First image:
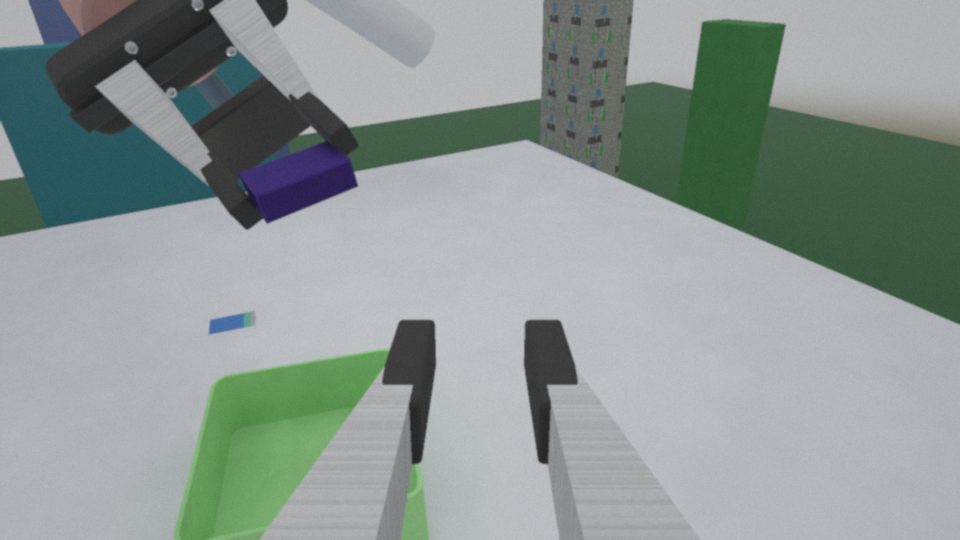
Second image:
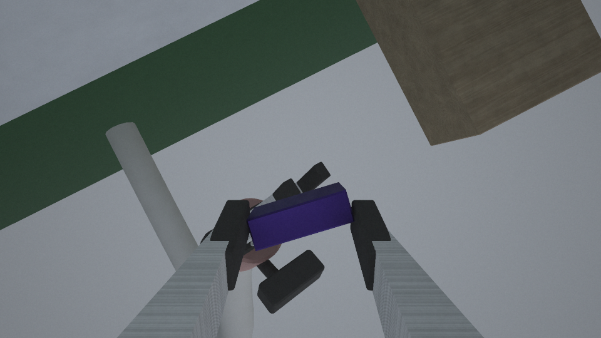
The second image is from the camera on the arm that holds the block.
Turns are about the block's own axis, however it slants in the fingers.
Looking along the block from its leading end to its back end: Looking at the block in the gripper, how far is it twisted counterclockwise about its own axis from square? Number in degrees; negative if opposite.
-16.9
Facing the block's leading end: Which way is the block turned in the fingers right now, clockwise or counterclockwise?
Clockwise
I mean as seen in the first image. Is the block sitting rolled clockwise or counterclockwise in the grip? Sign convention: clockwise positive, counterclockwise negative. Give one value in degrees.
+16.9
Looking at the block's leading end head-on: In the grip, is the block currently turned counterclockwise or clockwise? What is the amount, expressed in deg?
Clockwise, 16.9°
